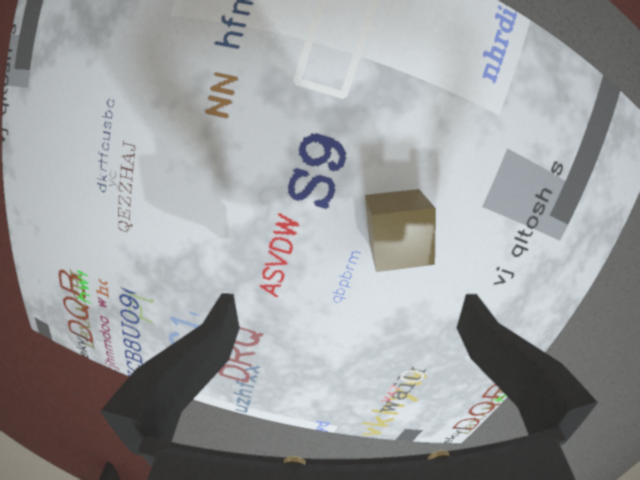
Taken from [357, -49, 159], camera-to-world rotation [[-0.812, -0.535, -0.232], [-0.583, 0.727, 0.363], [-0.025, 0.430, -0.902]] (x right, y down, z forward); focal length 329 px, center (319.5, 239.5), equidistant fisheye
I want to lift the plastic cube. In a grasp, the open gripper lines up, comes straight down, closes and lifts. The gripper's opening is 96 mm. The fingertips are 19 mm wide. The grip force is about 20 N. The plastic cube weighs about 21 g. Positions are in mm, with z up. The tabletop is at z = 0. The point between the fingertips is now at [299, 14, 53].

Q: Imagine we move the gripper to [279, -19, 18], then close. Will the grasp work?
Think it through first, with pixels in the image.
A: Open fingertips: [322, 245] and [503, 246]
Their height above the table: 18 mm
Way in: clear.
The fingers overlap it by 11 mm from their tips.
Width at the pads: 30 mm
Once gripped, the pads press on it head-on.
Weight: about 21 g
Center of mass: [399, 228], 9 mm horizontally from the middle of where it's gripped
The pads can hold that.
Answer: Yes
